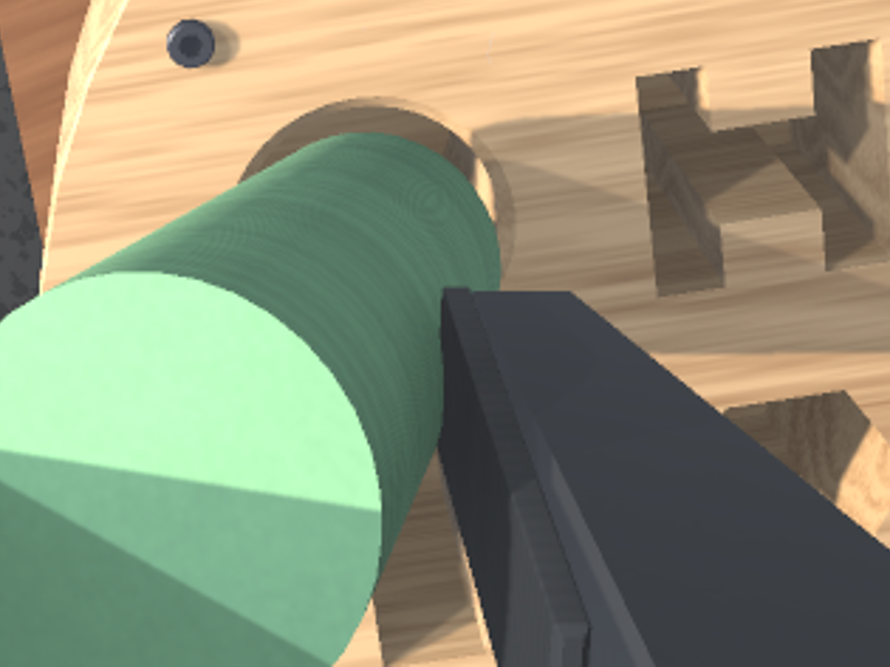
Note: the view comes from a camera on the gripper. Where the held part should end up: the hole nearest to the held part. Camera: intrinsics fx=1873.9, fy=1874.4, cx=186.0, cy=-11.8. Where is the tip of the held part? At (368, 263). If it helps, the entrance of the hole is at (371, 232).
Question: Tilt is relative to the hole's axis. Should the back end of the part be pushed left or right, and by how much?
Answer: Right, 10°
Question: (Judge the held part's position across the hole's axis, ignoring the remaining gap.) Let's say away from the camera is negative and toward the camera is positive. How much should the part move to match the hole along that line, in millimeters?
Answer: -3.0 mm
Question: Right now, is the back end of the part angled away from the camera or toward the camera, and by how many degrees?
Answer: Toward the camera, 19 degrees
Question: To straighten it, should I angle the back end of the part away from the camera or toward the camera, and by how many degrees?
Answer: Away from the camera, 19 degrees
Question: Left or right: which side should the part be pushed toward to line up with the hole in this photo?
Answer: right
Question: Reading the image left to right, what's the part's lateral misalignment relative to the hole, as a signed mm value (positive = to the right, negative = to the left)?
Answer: -1.0 mm
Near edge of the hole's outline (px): (341, 115)
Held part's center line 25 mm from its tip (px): (322, 313)
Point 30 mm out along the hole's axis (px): (410, 381)
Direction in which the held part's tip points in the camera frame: [0.24, -0.02, 0.97]
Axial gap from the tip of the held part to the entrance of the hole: 12.6 mm
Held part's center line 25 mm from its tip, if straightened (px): (401, 398)
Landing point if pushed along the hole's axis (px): (354, 208)
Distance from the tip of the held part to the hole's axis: 3.2 mm
